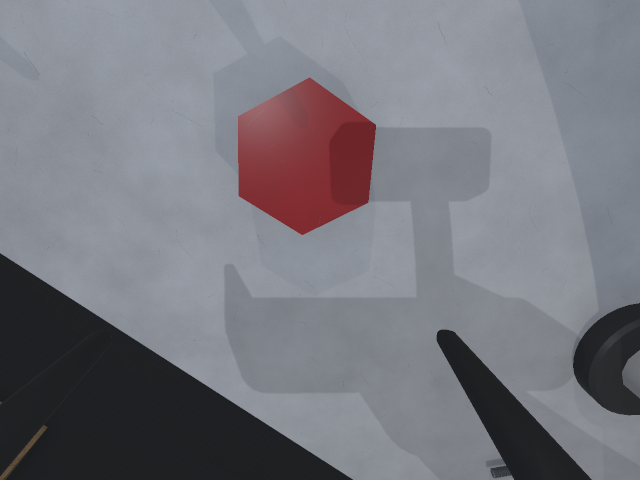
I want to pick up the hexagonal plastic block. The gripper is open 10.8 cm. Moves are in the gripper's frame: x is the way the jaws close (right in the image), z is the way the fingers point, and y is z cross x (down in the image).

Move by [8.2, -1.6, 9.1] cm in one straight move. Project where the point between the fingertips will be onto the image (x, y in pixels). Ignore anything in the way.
[434, 222]

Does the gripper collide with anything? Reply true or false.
false

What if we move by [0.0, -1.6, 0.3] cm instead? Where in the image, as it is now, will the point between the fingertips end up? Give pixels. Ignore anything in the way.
[276, 288]

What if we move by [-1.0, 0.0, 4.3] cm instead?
[262, 283]

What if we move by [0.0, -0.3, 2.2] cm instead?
[281, 297]

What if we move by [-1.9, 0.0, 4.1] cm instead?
[240, 284]

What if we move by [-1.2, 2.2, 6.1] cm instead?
[264, 307]

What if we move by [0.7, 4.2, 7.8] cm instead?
[302, 325]

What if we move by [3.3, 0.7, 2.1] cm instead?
[364, 322]

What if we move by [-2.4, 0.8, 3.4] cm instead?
[227, 310]
